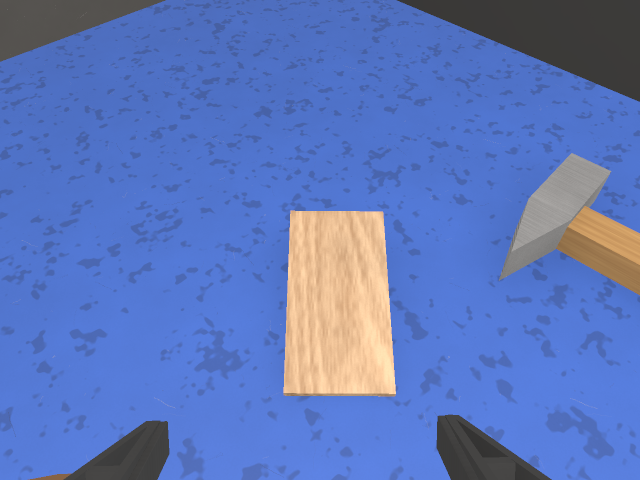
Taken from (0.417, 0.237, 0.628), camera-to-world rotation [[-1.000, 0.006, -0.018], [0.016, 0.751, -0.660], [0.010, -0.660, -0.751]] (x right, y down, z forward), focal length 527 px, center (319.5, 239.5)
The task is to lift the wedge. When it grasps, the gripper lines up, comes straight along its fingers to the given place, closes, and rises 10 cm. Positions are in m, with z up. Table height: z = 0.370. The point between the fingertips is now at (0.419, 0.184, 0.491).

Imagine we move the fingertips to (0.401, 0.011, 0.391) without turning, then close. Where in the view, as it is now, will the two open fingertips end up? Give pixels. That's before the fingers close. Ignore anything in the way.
(280, 218) and (392, 217)

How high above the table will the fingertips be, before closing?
0.021 m

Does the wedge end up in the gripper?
Yes.

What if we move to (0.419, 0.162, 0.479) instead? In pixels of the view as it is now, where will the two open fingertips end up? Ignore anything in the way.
(189, 376) and (417, 372)
